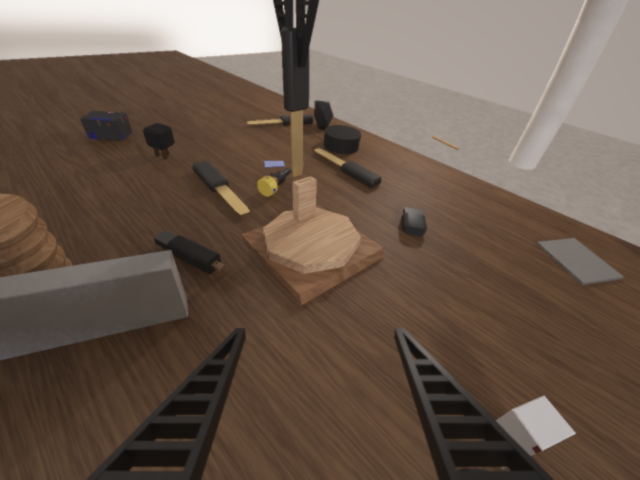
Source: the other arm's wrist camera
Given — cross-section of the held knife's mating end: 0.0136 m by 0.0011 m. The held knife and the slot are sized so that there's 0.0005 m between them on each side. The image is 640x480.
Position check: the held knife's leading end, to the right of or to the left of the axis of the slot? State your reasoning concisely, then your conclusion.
Tip at (297, 175), slot at (304, 180)
Gap along the axis ≈ 0.8 mm
Pushed straight in, it lands at (297, 176)
Its miss has a component of 6.9 px to the left
Scale that way ≈ 1.03 px/mm
Offset = 6.9 / 1.03 = 6.7 mm
Final answer: left
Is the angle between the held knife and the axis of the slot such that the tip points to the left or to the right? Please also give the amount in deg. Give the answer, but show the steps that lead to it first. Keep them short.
Tip at (297, 175)
50 mm back along its center line: (296, 122)
If it were straight, that would be at (296, 122)
The difference has a component of 0.0 px to the left
At about 1.13 px/mm, that's 0.0 / 1.13 = 0.0 mm
Its rear end leans asin(0.0 / 50) = 0° that way
Final answer: 0 degrees
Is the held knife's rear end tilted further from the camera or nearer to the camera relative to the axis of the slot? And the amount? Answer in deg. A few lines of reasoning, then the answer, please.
If it were straight, the held knife would be seen about 65° from end-on
It's seen about 65° from end-on
Its rear end leans 65 - 65 = 0°
Final answer: 0 degrees
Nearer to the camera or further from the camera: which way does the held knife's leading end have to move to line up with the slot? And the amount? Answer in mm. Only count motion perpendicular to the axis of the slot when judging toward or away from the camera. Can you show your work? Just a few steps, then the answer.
Tip at (297, 175), slot at (304, 180)
Gap along the axis ≈ 0.8 mm
Pushed straight in, it lands at (297, 176)
Its miss has a component of 4.5 px further from the camera
Scale that way ≈ 0.45 px/mm
Offset = 4.5 / 0.45 = 10.0 mm
Final answer: nearer, 10.0 mm
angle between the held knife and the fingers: 0 degrees
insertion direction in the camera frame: [-0.03, 0.80, 0.60]
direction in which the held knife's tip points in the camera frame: [-0.03, 0.80, 0.60]
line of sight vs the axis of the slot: 64 degrees
